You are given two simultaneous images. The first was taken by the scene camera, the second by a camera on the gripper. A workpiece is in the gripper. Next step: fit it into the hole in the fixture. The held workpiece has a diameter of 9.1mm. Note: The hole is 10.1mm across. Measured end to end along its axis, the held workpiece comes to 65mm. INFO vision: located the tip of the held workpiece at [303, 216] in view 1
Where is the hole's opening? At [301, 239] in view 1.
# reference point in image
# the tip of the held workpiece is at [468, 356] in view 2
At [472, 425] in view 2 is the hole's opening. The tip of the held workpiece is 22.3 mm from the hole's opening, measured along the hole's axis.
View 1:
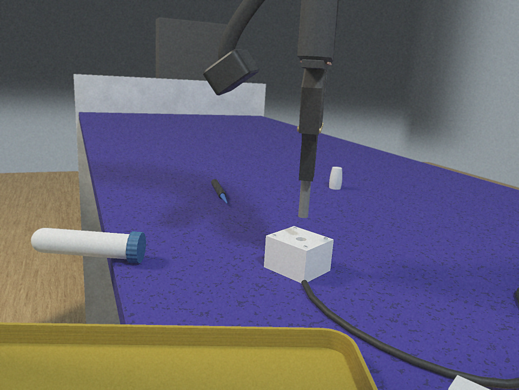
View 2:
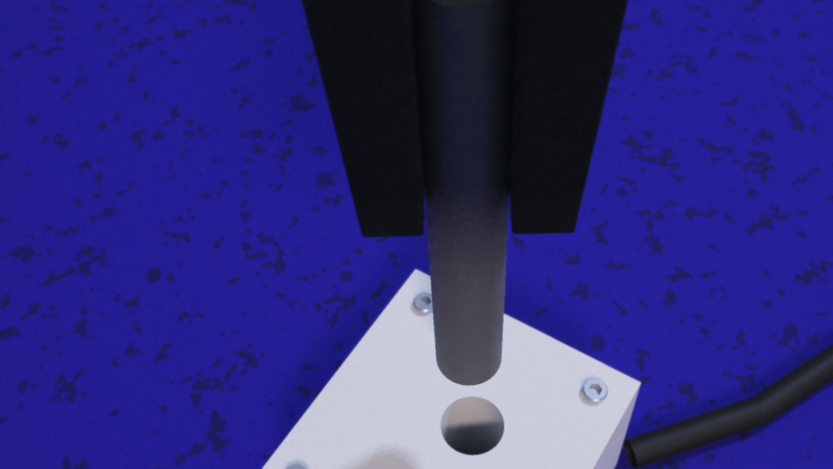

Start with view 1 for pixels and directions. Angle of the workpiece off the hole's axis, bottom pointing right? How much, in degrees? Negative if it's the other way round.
0
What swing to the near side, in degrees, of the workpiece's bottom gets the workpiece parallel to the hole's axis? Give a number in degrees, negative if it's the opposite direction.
0
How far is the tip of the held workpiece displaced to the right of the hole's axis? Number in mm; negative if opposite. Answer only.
-0.1
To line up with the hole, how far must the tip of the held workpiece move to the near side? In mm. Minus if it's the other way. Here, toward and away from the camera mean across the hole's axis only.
0.4
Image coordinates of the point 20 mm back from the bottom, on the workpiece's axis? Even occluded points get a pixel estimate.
[304, 195]
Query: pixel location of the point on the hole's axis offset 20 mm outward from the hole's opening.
[302, 218]
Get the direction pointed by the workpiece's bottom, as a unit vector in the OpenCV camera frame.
[-0.06, 0.96, 0.27]
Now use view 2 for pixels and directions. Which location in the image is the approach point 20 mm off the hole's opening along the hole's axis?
[471, 363]
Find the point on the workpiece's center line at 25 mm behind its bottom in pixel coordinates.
[467, 251]
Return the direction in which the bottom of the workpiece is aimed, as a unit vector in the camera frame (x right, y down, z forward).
[0.05, 0.60, 0.80]
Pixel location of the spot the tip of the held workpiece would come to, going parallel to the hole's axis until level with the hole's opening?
[469, 426]
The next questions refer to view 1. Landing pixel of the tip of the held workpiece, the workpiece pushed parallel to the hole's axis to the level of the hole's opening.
[301, 238]
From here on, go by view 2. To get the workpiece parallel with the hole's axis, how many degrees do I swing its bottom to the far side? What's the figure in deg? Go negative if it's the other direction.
0
